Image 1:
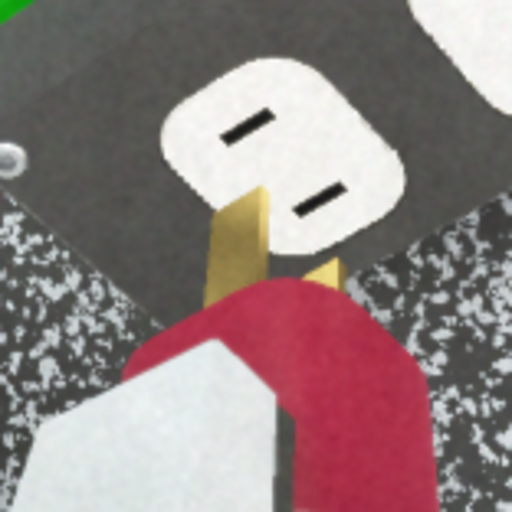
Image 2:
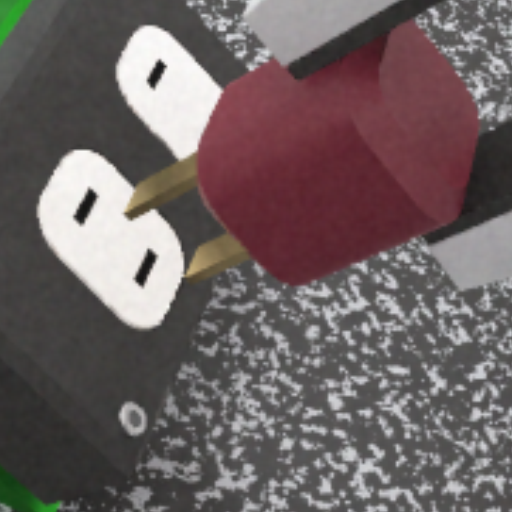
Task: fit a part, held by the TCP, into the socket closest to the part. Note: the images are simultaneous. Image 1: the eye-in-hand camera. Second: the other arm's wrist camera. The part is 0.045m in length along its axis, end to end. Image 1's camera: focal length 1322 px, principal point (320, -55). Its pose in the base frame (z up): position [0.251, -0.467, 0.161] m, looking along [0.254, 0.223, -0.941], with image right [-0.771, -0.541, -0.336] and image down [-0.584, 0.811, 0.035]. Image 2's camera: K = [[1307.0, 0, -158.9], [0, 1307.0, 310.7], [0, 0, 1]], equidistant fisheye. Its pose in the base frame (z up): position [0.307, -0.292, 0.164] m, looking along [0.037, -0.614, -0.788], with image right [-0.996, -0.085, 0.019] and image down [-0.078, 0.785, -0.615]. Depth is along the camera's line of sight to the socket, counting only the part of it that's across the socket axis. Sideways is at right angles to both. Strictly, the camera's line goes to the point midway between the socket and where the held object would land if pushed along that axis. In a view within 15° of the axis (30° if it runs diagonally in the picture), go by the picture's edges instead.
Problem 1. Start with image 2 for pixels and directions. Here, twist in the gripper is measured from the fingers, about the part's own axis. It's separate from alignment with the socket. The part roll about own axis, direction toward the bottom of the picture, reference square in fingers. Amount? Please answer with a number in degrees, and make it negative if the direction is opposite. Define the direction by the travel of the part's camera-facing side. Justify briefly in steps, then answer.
Across its tip, its midline runs from (128, 199) to (196, 270)
Square in the fingers, that would run from (129, 197) to (195, 271)
So it's rolled about 3° toward the bottom of the picture
Answer: 3
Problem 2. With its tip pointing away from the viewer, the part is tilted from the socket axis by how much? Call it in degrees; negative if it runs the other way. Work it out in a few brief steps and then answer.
If it were straight, the part would be seen about 50° from end-on
It's seen about 50° from end-on
Its back end leans 50 - 50 = 0°
Answer: 0
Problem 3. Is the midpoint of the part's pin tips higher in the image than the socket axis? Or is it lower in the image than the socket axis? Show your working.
Tip at (163, 235), socket at (116, 237)
Gap along the axis ≈ 8.5 mm
Pushed straight in, it lands at (121, 255)
Its miss has a component of 18.8 px toward the bottom of the picture
Scale that way ≈ 7.15 px/mm
Offset = 18.8 / 7.15 = 2.6 mm
Answer: Lower
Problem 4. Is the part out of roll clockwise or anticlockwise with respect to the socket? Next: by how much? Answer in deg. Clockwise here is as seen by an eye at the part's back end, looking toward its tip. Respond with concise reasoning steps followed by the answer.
Across its tip, its midline runs from (128, 199) to (196, 270)
Matched to the socket, that would run from (128, 199) to (196, 270)
So it's rolled about 0°
Answer: 0°
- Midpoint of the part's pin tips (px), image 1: (280, 237)
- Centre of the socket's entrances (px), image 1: (284, 164)
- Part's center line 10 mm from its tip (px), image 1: (278, 308)
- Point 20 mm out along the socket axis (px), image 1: (279, 300)
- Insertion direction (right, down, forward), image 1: [0.00, -0.51, 0.86]
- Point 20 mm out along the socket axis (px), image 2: (217, 185)
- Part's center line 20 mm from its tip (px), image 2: (271, 181)
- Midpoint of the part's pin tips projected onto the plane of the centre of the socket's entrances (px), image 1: (282, 183)
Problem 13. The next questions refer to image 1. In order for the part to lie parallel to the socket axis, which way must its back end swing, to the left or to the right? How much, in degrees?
0°
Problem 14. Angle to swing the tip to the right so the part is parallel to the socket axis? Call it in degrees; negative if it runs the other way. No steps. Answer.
0
